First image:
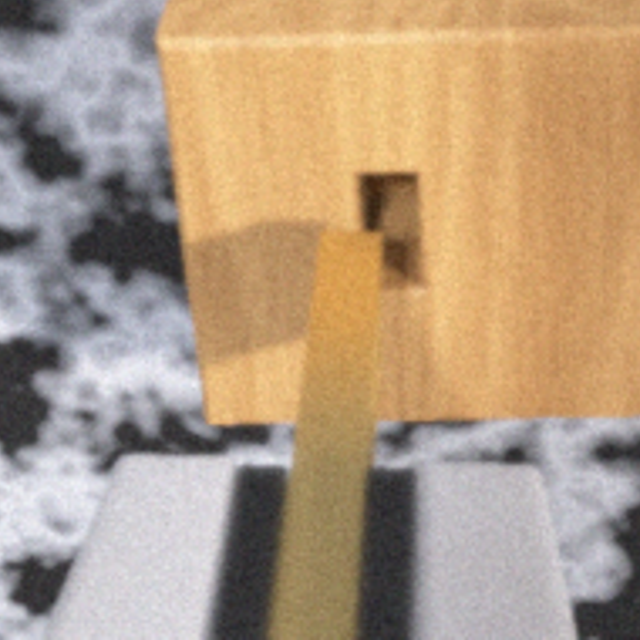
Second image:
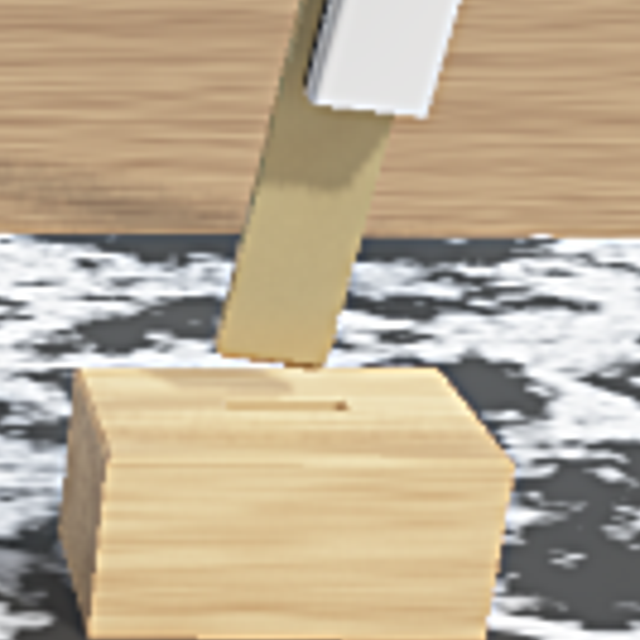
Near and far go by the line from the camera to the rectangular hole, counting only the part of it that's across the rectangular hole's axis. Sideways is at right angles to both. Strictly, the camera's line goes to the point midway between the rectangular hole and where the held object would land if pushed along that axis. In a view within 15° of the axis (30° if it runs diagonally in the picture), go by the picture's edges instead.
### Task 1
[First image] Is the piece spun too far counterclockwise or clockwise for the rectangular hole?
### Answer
Clockwise
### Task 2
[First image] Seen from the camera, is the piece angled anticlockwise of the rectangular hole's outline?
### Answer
No
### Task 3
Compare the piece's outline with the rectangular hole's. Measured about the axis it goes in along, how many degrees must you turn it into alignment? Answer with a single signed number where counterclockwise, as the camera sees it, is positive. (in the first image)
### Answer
+3 degrees
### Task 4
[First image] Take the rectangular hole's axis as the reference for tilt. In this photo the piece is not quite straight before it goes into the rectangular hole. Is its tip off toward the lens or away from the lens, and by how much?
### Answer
Away from the lens, 7°
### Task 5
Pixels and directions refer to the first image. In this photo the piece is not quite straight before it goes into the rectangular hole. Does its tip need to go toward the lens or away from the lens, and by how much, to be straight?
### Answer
Toward the lens, 7°
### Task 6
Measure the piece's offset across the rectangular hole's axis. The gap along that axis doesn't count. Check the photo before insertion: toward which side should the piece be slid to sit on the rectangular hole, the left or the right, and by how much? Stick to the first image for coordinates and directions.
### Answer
The right, 2.1 mm
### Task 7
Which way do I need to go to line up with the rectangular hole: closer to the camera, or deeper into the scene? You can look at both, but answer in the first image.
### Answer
Closer to the camera.
